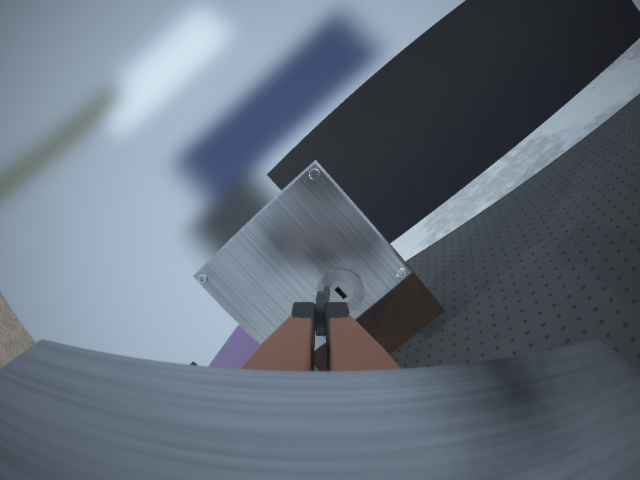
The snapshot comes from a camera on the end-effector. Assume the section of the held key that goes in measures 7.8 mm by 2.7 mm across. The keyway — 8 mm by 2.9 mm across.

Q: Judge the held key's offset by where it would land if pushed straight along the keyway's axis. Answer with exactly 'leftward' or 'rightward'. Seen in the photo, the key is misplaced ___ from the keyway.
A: leftward

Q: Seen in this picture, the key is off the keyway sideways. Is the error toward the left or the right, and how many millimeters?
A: Toward the left, 7 mm

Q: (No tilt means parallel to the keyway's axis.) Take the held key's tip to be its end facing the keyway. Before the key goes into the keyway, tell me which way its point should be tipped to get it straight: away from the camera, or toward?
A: Toward

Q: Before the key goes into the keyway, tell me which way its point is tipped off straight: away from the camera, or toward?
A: Away

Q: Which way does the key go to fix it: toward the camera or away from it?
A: Away from the camera, 3 mm.

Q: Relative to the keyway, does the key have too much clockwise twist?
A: Yes.

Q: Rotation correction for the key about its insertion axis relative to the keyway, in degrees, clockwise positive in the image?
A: -42

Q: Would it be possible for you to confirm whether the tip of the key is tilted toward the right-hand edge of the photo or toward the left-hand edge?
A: It is tilted toward the right-hand edge.
